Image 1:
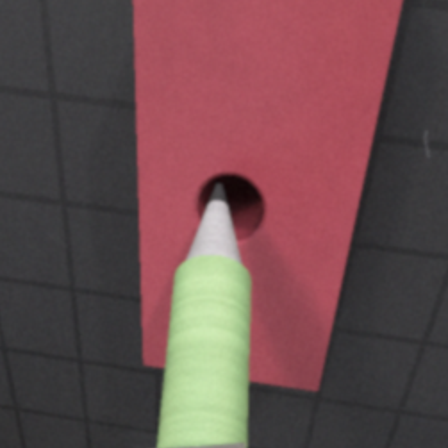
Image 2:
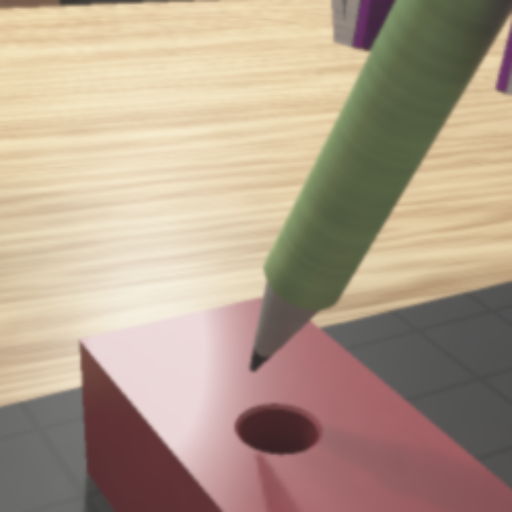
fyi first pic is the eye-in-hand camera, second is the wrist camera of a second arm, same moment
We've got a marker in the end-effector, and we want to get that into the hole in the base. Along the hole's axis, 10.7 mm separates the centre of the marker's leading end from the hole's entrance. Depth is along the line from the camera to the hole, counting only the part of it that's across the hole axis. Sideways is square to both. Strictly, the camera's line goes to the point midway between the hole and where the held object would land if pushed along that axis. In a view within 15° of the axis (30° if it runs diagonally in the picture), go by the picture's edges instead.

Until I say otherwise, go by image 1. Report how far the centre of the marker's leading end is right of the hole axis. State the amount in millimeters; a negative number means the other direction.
-5.0
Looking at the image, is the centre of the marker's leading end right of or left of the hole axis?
Left
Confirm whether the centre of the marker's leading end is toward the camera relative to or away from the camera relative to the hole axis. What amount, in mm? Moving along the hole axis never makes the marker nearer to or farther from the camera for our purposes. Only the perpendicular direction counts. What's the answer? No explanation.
8.6 mm toward
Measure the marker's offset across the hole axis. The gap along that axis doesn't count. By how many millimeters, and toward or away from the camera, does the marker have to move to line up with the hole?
8.6 mm away from the camera.
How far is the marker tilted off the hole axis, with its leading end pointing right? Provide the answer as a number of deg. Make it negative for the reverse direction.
-14.6
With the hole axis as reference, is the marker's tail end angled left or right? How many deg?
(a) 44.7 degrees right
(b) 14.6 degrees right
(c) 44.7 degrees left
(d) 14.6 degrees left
b
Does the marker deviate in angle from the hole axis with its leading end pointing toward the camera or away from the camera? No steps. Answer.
Toward
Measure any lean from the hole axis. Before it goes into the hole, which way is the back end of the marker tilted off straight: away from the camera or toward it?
The back end is tilted 18.8° away from the camera.
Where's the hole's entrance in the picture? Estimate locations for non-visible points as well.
[229, 210]
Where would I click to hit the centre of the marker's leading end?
[219, 186]
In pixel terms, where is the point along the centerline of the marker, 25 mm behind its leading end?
[213, 265]
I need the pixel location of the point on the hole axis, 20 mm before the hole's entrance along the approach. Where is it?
[217, 241]
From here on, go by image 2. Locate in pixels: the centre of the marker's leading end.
[252, 369]
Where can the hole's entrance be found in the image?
[278, 428]
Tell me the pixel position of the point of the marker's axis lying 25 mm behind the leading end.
[294, 294]
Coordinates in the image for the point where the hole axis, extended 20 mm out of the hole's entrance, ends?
[284, 352]
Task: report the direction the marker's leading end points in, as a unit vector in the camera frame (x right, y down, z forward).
[-0.37, 0.58, 0.73]
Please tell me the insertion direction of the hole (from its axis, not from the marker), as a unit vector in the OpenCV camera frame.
[-0.07, 0.81, 0.58]
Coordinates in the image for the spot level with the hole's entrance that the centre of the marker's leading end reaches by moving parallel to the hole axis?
[250, 408]
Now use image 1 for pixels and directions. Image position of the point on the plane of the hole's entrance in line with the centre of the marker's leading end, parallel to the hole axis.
[225, 172]
